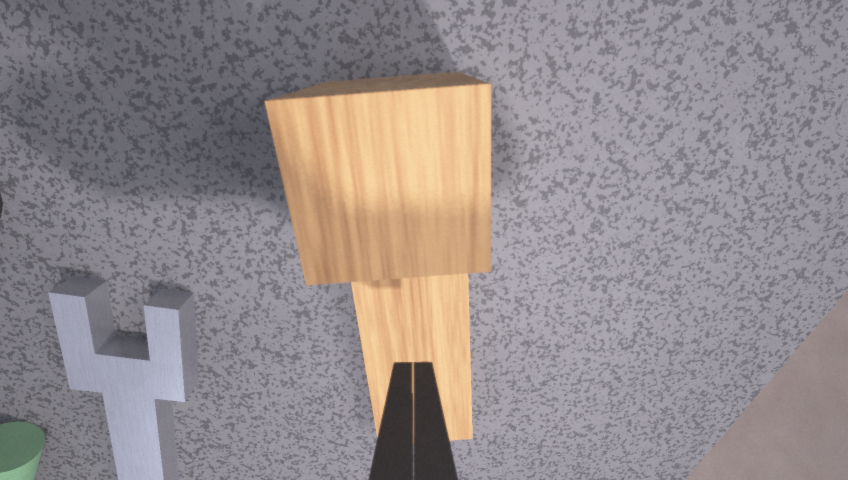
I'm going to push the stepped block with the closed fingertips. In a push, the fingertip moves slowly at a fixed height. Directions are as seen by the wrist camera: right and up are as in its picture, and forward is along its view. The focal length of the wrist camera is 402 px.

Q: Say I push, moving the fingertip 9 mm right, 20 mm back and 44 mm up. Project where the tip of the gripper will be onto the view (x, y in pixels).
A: [443, 237]

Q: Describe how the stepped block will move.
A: It slides along with almost no turn.

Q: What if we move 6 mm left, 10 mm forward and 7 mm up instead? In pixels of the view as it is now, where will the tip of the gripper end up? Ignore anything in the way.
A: [397, 344]

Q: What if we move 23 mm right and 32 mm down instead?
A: [483, 473]

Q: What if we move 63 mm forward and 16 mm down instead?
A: [416, 363]
